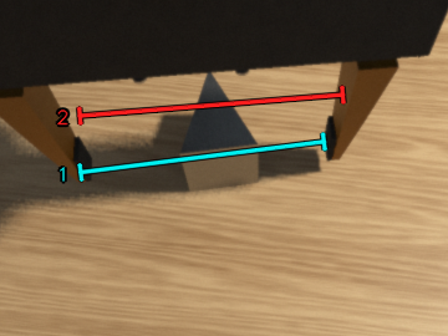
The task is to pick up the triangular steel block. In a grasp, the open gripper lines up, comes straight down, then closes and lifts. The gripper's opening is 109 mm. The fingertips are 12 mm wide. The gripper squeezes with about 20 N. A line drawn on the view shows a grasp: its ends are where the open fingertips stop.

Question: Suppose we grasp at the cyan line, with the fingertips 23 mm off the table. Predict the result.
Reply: It's held firmly, and lifts cleanly.
